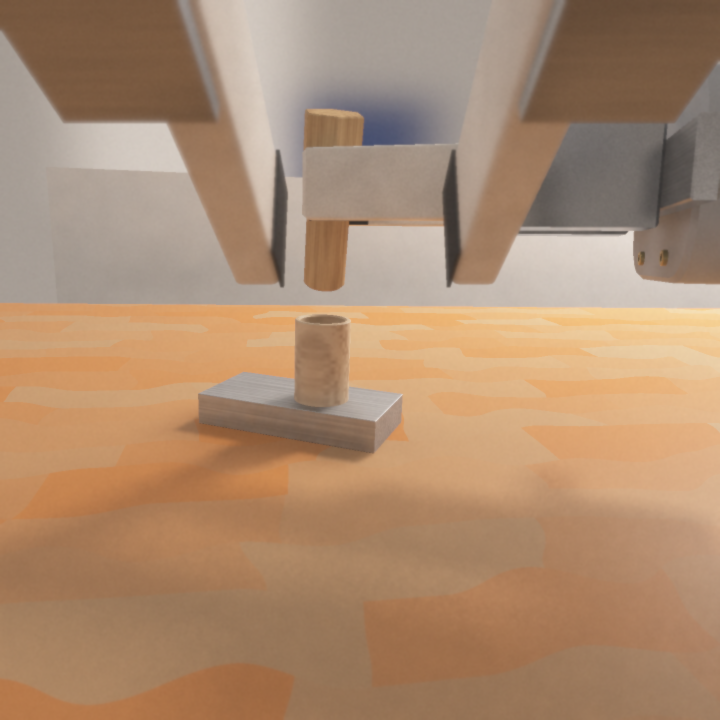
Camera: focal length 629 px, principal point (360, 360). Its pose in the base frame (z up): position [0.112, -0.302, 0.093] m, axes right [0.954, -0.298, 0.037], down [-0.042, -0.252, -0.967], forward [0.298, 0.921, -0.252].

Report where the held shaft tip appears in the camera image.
(323, 285)

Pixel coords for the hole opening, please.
(323, 319)

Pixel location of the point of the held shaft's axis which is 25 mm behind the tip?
(327, 222)

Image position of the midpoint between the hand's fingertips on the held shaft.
(319, 190)

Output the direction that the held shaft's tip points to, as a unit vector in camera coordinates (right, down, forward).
[-0.08, 0.88, 0.46]

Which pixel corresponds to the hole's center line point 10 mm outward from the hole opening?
(323, 293)

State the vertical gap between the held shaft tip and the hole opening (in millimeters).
13.4 mm

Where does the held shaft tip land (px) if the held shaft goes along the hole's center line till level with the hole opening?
(323, 319)

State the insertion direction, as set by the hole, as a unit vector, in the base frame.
[0.00, 0.00, -1.00]

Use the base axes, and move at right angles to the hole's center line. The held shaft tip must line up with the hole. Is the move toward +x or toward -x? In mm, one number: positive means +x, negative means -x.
0.0

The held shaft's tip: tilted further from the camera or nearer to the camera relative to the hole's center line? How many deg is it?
further, 13 degrees

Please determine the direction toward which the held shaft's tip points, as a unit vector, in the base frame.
[0.02, 0.23, -0.97]

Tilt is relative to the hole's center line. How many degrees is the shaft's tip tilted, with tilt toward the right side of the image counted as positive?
-2°

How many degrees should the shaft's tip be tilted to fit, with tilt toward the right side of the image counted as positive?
2°
